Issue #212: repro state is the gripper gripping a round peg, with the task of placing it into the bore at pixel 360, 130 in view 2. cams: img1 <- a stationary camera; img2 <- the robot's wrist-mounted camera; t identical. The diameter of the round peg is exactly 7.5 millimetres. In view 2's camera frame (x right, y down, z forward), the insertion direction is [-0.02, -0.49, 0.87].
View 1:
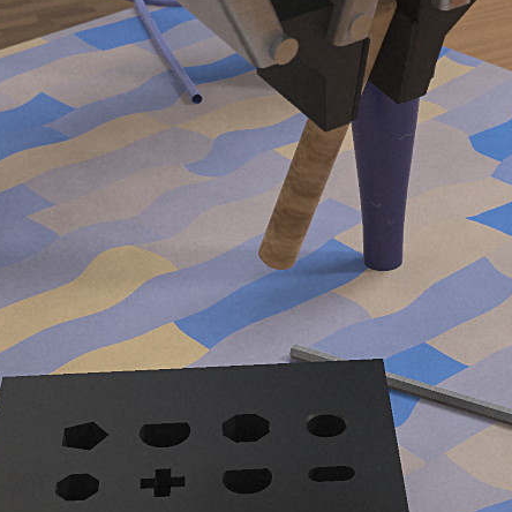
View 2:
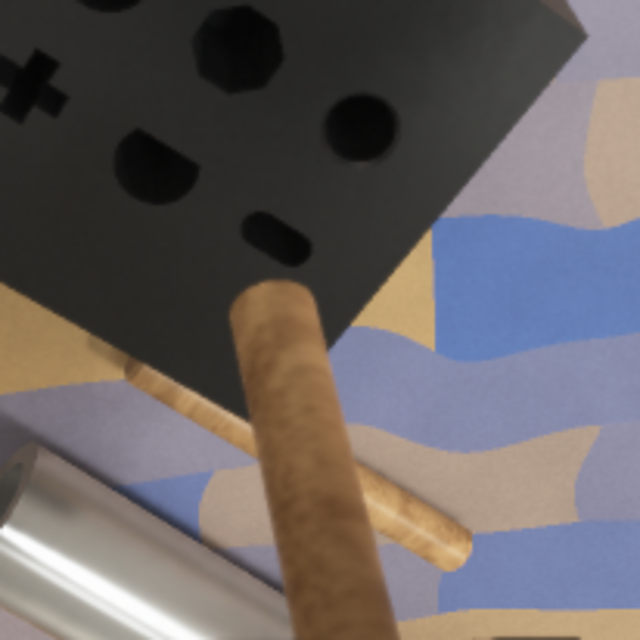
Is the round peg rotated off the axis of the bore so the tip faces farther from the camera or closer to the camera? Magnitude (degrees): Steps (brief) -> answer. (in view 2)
Tip at [271, 304]
30 mm back along its center line: [338, 603]
If it were straight, that would be at [272, 518]
The difference has a component of 107.4 px farther from the camera
At about 11.02 px/mm, that's 107.4 / 11.02 = 9.7 mm
Its tail end leans asin(9.7 / 30) = 19° that way, so its tip points closer to the camera
Final answer: closer, 19°

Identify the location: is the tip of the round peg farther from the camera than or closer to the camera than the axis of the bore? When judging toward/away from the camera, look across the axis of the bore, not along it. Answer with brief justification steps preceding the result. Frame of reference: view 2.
View 2: tip at [271, 304], bore at [360, 130]
View 1: tip at [275, 259], bore at [326, 423]
Let g be the gap along the axis, d the offset away from view 2's camera, and s the offset to the right in view 2
s ≈ -10.3 mm
In view 2 it looks 13.7 mm out along the axis: 0.38 g + 0.92 d + 0.08 s = 13.7
In view 1 it looks 31.8 mm out along the axis: 0.8 g - 0.44 d + 0.4 s = 31.8
Solving: g = 43.7 mm, d = -2.2 mm
Final answer: closer

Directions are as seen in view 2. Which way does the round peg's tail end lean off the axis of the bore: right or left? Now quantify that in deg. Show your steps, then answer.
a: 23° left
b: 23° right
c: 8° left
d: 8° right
Tip at [271, 304]
30 mm back along its center line: [338, 603]
If it were straight, that would be at [272, 518]
The difference has a component of 56.7 px right
At about 14.08 px/mm, that's 56.7 / 14.08 = 4.0 mm
Its tail end leans asin(4.0 / 30) = 8° that way, so its tip points left
Final answer: d

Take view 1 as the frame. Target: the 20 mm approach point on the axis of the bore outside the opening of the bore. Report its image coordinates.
[324, 345]

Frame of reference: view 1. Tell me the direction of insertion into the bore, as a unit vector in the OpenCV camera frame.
[0.01, 0.85, 0.53]

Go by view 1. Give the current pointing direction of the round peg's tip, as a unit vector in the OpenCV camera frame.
[-0.31, 0.72, 0.62]

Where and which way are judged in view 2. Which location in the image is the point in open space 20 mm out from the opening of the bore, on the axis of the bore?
[371, 204]

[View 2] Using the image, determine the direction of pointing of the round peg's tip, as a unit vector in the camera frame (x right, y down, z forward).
[-0.18, -0.73, 0.66]

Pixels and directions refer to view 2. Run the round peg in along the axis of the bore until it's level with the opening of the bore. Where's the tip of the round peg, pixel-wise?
[269, 119]

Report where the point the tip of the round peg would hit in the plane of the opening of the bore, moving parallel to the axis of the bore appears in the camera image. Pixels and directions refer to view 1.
[282, 439]
